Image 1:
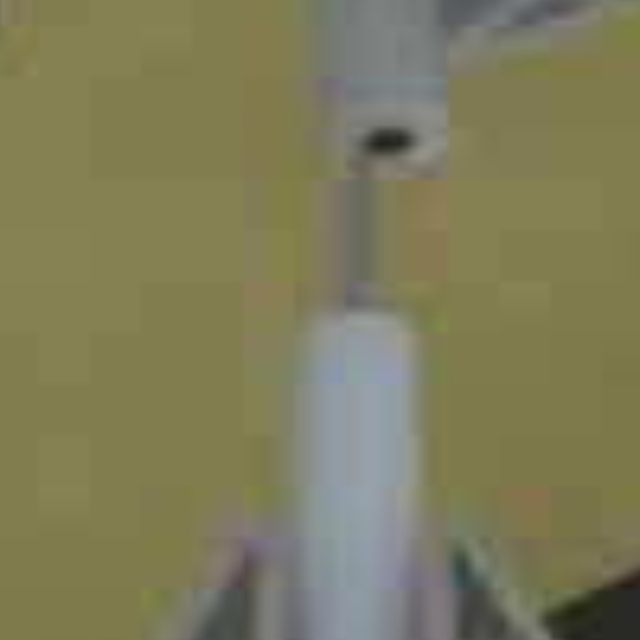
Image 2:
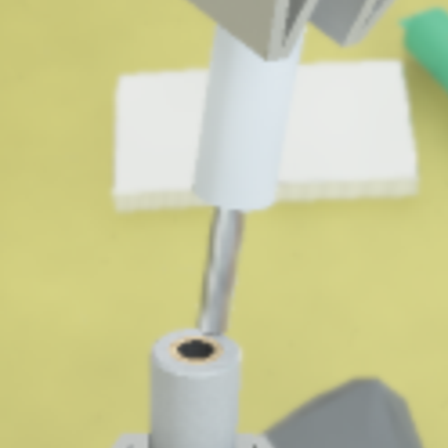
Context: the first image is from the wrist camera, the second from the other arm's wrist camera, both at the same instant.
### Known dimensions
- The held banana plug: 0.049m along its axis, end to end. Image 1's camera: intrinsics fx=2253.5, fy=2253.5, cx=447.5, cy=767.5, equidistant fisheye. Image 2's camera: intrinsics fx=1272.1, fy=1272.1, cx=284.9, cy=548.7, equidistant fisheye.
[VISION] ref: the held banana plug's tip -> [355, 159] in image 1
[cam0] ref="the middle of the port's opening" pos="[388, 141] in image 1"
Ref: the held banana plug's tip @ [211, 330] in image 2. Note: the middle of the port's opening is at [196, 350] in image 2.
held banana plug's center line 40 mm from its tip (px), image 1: [355, 606]
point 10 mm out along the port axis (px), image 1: [398, 246]
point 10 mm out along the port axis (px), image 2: [198, 274]
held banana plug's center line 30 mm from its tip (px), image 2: [249, 92]
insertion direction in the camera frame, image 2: [-0.06, 0.76, 0.64]
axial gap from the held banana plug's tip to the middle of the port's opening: 1 mm
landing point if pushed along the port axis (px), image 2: [210, 341]
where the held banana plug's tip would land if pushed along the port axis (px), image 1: [354, 144]

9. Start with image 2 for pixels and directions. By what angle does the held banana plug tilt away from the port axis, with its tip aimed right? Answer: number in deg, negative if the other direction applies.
-5.7

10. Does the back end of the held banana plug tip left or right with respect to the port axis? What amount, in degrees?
right, 5.7 degrees

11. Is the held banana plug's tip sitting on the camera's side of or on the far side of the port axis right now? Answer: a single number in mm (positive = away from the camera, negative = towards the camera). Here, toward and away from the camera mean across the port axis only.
2

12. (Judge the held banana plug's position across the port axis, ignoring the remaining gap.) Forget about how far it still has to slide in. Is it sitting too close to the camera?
No

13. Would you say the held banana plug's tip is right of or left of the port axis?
right

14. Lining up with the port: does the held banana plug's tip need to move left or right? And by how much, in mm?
left, 2 mm

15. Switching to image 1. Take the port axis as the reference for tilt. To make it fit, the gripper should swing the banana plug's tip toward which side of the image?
Left

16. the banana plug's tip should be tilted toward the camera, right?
yes

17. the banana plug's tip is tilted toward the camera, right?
no
